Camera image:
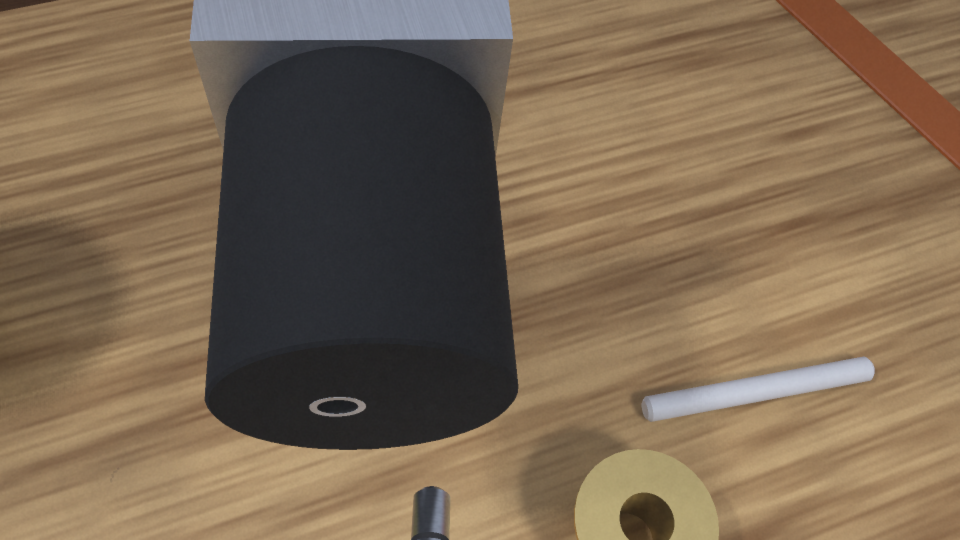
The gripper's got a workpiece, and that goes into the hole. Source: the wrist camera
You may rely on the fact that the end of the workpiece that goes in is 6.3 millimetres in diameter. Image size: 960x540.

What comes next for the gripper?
Tilt the workpiece's tail end 6° right and 16° away from the camera, pivoting on its leading end. Shift the workpiece 15.7 mm left and 6.5 mm toward the camera. Then push it straight in.
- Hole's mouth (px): (337, 406)
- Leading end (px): (432, 492)
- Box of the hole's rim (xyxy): [316, 399, 358, 413]
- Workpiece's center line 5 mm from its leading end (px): (431, 519)
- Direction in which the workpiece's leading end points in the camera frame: [0.00, -0.71, 0.70]
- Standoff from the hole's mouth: 13.9 mm
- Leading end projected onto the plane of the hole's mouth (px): (428, 415)
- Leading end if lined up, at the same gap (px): (337, 487)
